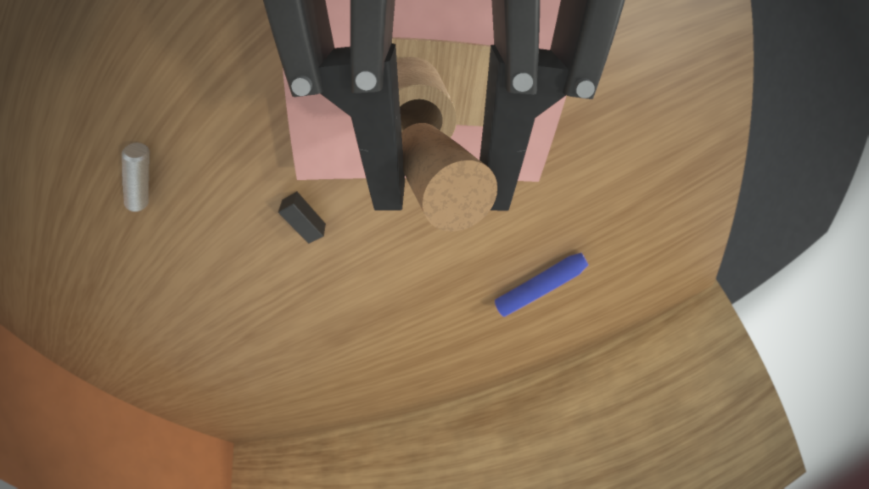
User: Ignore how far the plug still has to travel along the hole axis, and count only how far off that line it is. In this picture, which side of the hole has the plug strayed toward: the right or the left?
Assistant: It has strayed toward the left.

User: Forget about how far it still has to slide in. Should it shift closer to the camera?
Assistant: No

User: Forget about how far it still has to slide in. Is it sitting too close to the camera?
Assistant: Yes

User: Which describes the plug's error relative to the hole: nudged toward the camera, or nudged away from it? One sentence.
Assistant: It's nudged toward the camera.

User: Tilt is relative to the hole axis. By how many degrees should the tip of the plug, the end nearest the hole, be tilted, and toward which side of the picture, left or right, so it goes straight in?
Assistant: 12° to the right

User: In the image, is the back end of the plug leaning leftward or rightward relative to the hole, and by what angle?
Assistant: Rightward, 12°

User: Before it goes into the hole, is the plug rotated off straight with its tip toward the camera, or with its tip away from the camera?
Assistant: It's rotated with its tip away from the camera.

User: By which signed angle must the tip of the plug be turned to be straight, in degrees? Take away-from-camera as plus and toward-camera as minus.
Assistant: -6°
